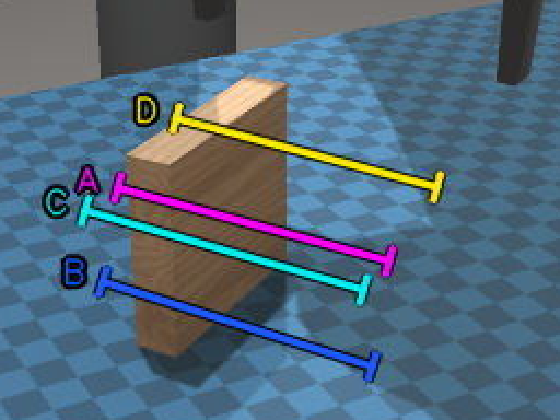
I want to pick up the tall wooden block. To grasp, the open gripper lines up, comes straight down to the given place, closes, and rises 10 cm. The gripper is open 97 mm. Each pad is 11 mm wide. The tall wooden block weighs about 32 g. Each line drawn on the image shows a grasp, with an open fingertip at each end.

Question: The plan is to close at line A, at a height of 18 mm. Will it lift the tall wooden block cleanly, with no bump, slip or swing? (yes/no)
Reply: yes
